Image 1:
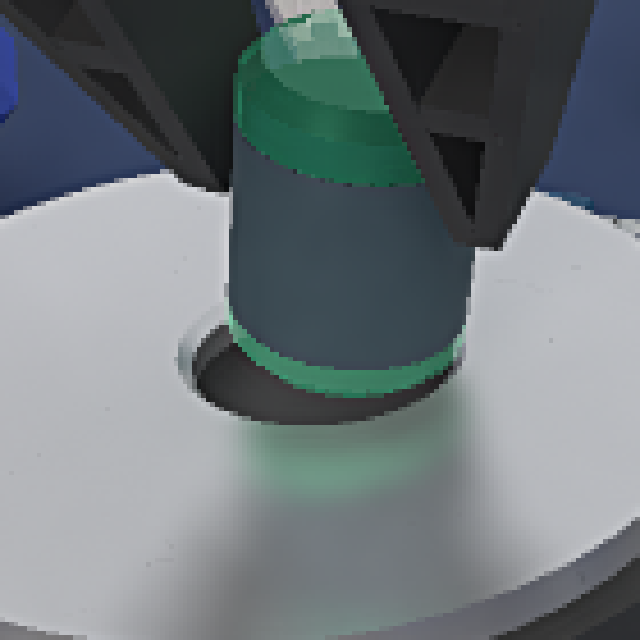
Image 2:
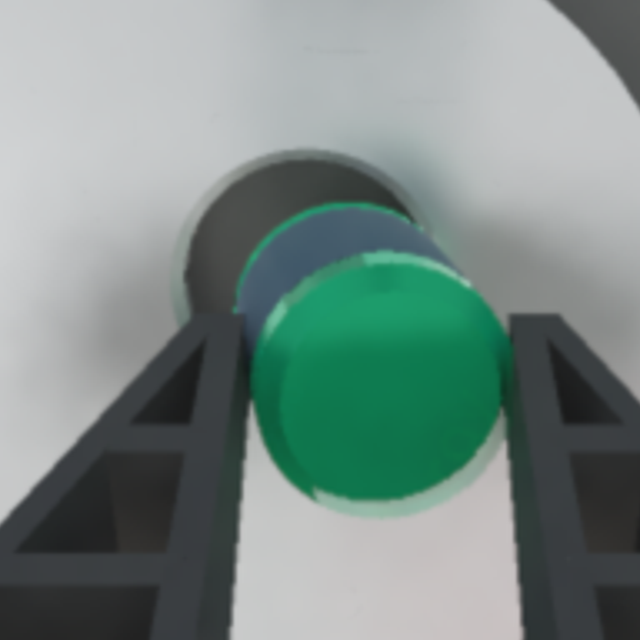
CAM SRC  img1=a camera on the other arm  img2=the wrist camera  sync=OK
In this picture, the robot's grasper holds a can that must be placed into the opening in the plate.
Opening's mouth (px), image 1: (321, 346)
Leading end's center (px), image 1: (344, 339)
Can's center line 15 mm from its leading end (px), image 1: (356, 201)
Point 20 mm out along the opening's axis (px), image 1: (306, 157)
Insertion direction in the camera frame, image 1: [0.04, 0.78, 0.63]
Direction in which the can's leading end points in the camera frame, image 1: [-0.10, 0.73, 0.68]
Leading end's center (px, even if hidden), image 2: (343, 307)
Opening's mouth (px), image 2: (306, 283)
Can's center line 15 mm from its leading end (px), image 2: (365, 350)
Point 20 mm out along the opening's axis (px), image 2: (298, 340)
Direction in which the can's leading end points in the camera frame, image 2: [-0.16, -0.19, 0.97]
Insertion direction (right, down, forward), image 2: [-0.01, -0.19, 0.98]
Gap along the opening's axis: 3 mm
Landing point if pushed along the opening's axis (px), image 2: (343, 300)
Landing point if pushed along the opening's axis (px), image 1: (346, 364)
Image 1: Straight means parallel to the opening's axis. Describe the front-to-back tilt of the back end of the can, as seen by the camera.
Leaning toward the camera
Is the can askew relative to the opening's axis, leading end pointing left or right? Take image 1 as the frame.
Left
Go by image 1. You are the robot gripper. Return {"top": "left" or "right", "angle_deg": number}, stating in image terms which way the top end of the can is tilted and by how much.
{"top": "right", "angle_deg": 7}
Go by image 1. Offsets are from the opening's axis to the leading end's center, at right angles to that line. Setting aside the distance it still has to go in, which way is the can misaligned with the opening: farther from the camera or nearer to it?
Nearer
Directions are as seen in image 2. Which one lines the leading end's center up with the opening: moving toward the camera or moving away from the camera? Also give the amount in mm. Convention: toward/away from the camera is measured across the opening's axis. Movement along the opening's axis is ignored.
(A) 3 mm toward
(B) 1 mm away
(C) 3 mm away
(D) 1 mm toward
D
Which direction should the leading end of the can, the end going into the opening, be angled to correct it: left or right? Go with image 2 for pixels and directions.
right
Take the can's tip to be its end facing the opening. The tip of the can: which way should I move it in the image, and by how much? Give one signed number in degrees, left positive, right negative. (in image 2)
-9°
